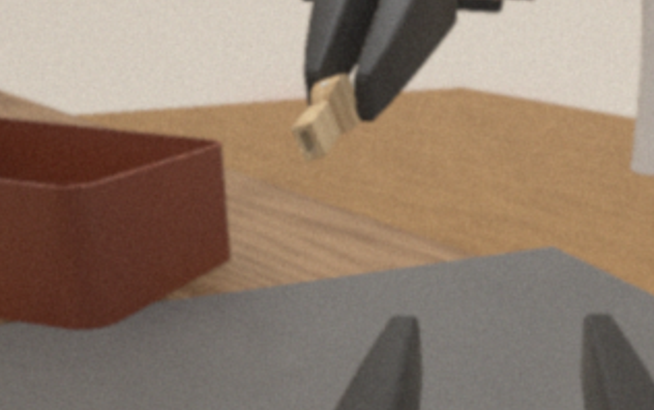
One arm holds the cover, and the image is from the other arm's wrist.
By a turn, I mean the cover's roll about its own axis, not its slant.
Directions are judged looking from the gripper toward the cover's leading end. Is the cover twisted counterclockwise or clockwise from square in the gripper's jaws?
Clockwise

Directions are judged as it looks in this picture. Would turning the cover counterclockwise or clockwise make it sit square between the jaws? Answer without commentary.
Clockwise
